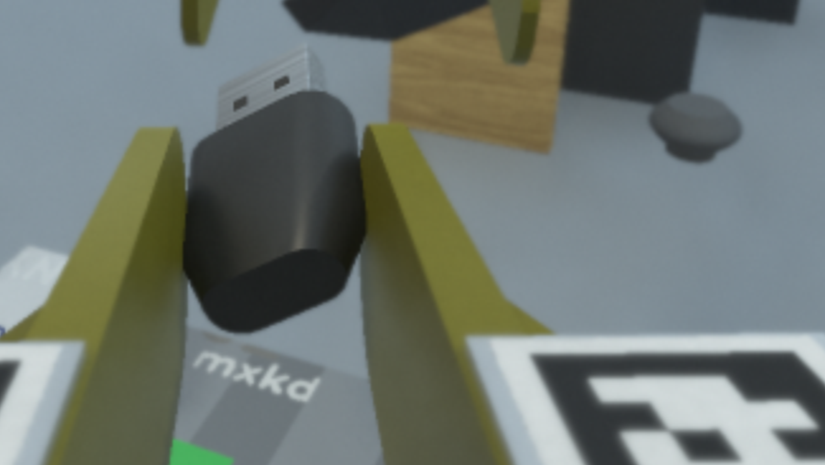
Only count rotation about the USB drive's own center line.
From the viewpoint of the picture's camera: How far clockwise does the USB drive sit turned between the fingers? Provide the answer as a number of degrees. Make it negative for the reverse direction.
-31.1

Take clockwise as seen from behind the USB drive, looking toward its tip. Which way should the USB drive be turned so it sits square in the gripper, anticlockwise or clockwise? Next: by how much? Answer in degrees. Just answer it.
31.1 degrees clockwise

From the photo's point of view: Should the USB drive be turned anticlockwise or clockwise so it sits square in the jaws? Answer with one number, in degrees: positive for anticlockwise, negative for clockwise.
-31.1

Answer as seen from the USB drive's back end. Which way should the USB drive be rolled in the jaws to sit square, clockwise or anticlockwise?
clockwise
